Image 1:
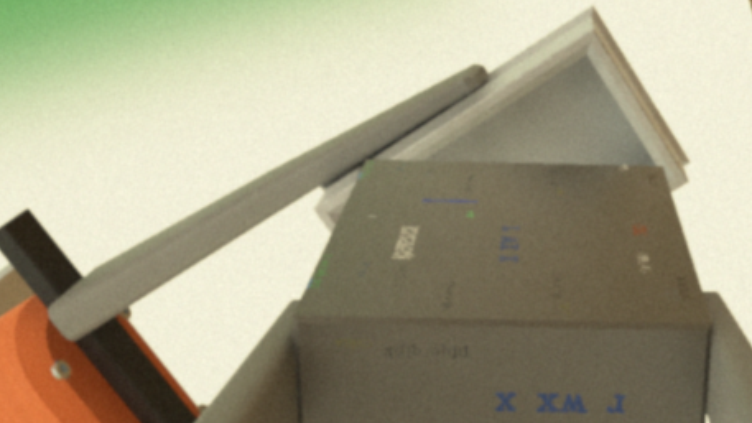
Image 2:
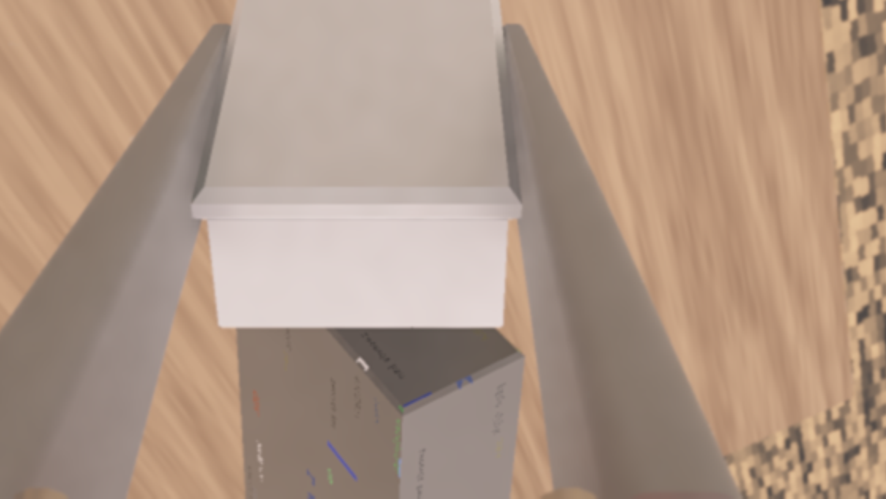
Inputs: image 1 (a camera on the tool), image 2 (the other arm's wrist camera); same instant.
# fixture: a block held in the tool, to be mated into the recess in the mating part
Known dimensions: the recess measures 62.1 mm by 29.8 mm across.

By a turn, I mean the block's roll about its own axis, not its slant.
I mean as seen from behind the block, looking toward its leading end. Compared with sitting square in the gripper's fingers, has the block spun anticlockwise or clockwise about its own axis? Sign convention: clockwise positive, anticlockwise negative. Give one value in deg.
2
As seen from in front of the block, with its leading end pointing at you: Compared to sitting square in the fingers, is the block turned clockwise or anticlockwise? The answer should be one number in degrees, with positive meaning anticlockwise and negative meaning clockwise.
2
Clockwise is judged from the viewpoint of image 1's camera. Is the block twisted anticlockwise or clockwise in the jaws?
Clockwise
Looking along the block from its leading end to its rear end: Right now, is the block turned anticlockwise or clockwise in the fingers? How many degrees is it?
2° anticlockwise
